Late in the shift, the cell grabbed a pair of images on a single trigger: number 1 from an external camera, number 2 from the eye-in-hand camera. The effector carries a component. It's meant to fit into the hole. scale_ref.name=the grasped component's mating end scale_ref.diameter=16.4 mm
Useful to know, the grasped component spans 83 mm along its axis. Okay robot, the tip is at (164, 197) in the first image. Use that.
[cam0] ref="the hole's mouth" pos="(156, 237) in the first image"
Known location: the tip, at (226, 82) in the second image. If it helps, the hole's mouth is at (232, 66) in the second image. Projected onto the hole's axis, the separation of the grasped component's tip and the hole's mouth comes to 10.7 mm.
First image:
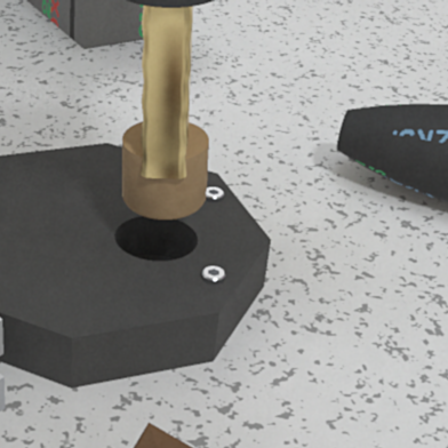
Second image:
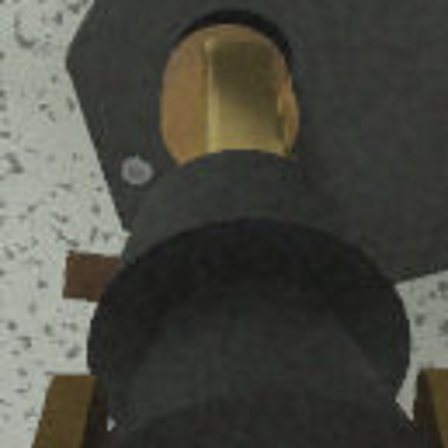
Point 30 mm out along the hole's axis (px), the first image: (166, 102)
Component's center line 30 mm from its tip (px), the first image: (167, 54)
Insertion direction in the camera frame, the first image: [-0.05, 0.82, 0.58]
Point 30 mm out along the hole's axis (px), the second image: (229, 163)
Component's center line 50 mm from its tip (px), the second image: (243, 283)
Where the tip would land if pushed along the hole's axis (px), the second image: (227, 52)
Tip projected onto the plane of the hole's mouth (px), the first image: (160, 243)
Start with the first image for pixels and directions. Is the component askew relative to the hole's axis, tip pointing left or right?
Right
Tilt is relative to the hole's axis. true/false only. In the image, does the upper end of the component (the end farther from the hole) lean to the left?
true
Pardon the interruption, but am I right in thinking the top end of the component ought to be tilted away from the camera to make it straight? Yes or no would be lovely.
Yes
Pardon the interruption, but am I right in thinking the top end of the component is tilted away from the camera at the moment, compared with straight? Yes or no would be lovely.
No
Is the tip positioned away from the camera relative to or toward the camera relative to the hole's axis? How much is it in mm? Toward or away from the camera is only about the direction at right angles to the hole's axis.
Toward, 1.9 mm
